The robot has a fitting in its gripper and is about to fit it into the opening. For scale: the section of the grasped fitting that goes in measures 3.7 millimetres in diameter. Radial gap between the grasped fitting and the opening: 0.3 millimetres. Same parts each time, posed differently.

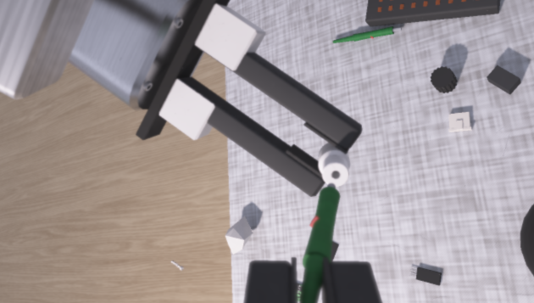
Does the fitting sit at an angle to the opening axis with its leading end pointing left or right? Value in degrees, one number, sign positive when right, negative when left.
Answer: 7

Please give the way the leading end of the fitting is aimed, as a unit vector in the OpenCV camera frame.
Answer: [0.21, -0.33, 0.92]

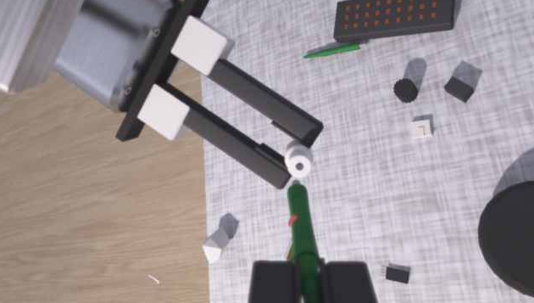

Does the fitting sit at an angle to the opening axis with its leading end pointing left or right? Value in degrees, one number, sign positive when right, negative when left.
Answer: -2

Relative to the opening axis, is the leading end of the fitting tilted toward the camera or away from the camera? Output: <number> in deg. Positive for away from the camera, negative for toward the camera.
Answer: -4

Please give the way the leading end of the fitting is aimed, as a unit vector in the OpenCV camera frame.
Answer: [-0.02, -0.35, 0.94]
